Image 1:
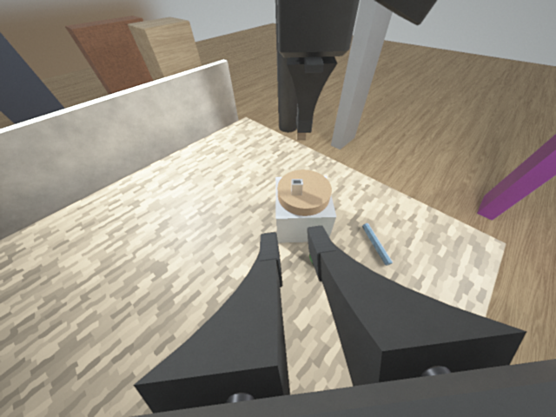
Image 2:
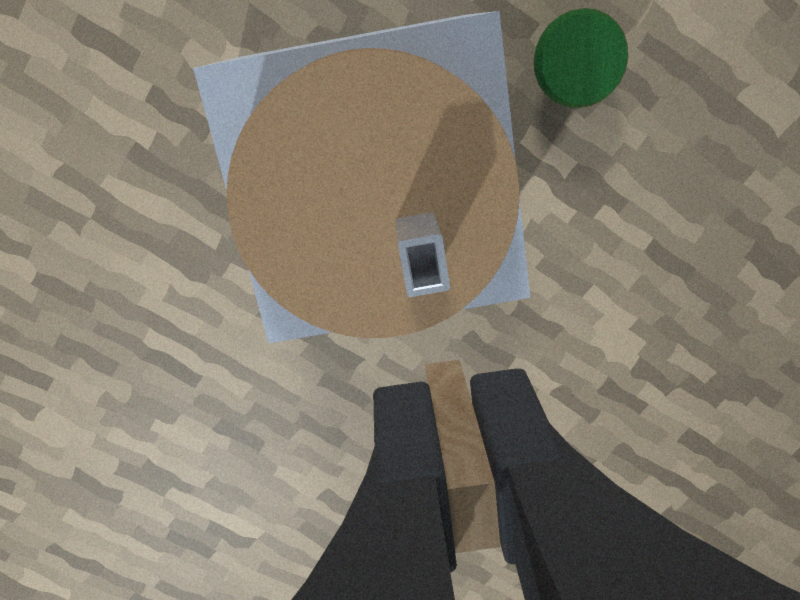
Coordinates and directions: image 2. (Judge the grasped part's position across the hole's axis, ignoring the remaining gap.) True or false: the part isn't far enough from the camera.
True

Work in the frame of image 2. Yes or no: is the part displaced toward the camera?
Yes

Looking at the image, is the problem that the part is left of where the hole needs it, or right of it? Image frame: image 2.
It's left of it.

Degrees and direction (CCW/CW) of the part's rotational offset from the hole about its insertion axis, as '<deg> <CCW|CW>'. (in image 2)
3 CW
